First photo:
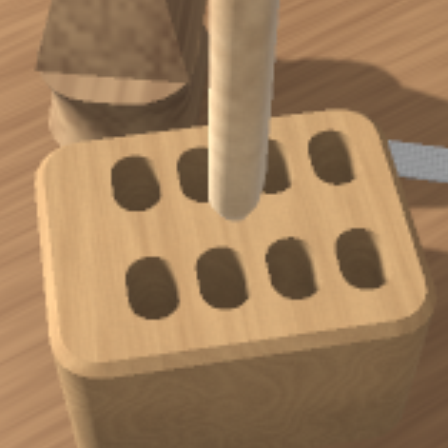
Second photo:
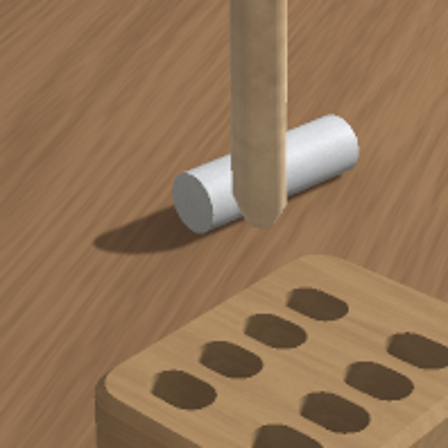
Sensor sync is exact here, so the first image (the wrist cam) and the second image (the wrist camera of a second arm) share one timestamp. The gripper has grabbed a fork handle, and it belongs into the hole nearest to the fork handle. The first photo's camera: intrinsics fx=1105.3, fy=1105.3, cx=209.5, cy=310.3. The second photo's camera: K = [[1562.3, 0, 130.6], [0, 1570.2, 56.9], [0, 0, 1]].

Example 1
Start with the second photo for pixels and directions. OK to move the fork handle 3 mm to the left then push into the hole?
No. That move goes the wrong way. Twist the fork handle 24 degrees anticlockwise, as seen from its upper end. Shift the fork handle 3 mm to the right. Then guide it straight in.
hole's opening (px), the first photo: [223, 277]
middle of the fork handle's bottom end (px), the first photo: [236, 203]
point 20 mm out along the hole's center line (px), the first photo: [223, 200]
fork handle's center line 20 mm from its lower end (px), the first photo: [240, 104]
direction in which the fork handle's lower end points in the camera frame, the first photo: [-0.01, 0.55, 0.84]
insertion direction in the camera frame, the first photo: [0.01, 0.54, 0.84]
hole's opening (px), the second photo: [273, 331]
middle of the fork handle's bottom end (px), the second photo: [258, 218]
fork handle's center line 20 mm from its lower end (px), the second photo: [258, 109]
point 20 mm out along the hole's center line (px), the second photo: [274, 227]
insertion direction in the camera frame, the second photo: [0.03, 0.92, 0.39]
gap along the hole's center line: 22 mm
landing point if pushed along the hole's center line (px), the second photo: [258, 330]
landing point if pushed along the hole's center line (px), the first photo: [235, 286]
